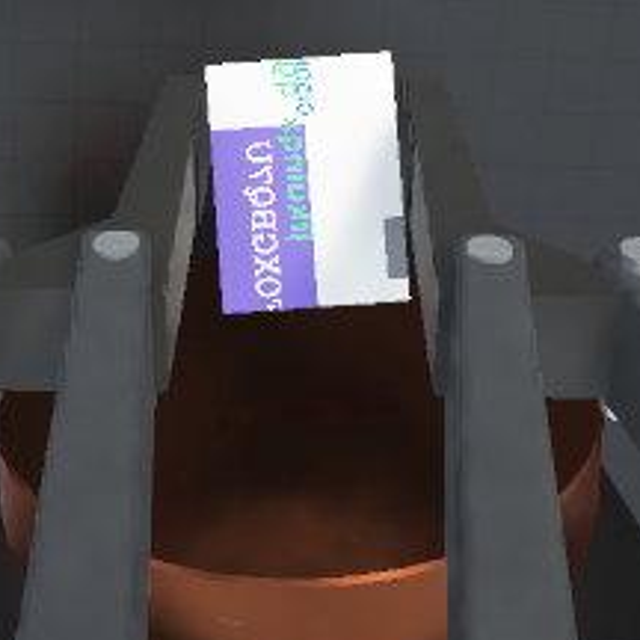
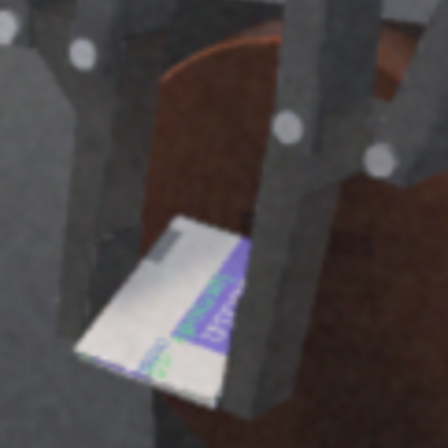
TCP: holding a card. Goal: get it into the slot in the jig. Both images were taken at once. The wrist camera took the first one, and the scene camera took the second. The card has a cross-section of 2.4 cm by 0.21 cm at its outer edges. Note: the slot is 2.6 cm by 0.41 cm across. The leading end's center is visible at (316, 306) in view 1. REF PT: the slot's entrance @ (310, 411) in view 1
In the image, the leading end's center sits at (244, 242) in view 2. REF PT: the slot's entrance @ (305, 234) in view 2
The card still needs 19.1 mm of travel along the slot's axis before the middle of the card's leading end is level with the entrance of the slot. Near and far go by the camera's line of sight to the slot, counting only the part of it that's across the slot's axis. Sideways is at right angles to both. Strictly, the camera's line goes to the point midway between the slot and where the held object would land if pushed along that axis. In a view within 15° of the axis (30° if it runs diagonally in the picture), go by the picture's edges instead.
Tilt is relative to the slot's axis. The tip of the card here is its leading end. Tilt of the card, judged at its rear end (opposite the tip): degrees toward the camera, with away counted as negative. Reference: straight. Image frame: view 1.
-20°
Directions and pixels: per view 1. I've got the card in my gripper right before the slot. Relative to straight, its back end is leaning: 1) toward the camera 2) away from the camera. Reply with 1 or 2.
2
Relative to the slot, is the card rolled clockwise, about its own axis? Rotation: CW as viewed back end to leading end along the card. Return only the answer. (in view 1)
yes
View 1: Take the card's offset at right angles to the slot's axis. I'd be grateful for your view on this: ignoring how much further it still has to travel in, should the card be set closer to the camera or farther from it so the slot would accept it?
farther
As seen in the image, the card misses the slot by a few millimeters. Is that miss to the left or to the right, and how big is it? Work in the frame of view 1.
To the right, 0.8 mm
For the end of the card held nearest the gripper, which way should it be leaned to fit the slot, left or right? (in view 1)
right
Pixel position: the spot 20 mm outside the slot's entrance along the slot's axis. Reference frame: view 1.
(310, 280)
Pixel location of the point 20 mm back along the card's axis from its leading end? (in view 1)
(305, 151)
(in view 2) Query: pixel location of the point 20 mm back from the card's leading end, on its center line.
(182, 325)
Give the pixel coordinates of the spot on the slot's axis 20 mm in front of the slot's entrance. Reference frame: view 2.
(241, 275)
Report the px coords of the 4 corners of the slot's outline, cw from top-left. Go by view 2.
(239, 209), (373, 236), (374, 259), (240, 231)
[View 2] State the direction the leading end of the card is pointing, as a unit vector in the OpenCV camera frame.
[0.50, -0.58, 0.64]
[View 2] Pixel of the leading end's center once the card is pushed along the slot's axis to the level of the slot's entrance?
(305, 204)
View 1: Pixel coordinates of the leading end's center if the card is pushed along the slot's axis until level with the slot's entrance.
(316, 433)
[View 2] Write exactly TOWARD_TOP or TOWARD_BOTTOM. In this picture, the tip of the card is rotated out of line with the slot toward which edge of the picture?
TOWARD_TOP
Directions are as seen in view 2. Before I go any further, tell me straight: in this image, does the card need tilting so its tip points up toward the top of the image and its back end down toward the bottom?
No
